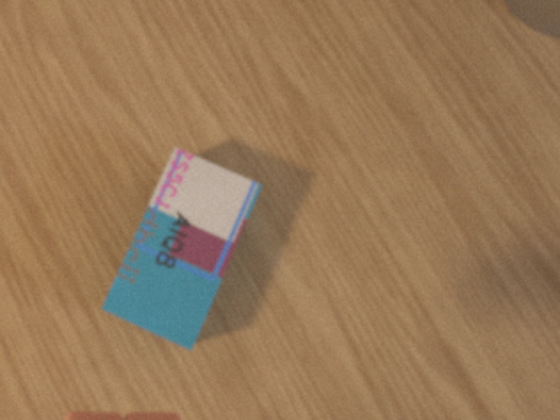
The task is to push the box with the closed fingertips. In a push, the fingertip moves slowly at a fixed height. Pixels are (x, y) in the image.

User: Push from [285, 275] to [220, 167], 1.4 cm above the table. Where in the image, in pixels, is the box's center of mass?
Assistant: [179, 250]

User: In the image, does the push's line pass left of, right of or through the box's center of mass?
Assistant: Right of it

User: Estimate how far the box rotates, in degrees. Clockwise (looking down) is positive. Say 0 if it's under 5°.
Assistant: -37
